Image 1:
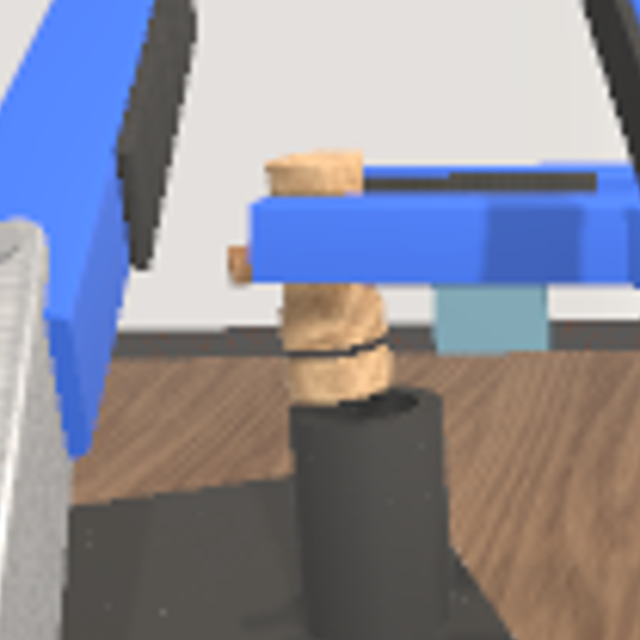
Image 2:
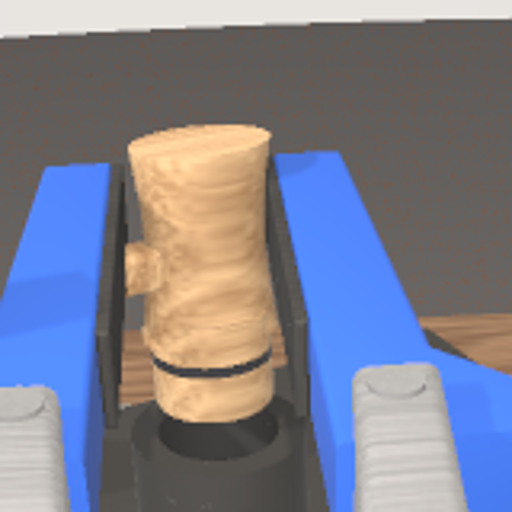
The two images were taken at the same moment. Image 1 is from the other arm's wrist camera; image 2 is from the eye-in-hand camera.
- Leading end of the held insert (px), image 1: (341, 388)
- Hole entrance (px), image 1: (365, 405)
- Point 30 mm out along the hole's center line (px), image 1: (352, 188)
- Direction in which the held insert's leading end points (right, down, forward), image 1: [0.11, 0.99, 0.06]
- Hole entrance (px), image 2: (218, 428)
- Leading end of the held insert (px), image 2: (215, 397)
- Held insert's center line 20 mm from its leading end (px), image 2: (205, 241)
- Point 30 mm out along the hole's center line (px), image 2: (205, 192)
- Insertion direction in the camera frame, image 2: [0.02, 0.92, 0.40]
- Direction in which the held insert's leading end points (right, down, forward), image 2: [0.03, 0.94, 0.35]
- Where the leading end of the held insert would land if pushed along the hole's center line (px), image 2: (216, 415)
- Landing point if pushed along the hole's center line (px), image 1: (342, 406)
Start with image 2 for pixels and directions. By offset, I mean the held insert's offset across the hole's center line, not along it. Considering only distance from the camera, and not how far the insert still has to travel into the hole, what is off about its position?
It is too far from the camera
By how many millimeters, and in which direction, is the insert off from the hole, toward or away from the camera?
3.2 mm away from the camera
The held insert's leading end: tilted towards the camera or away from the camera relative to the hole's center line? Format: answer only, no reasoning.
Towards
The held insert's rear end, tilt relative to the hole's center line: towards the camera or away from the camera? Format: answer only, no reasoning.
Away
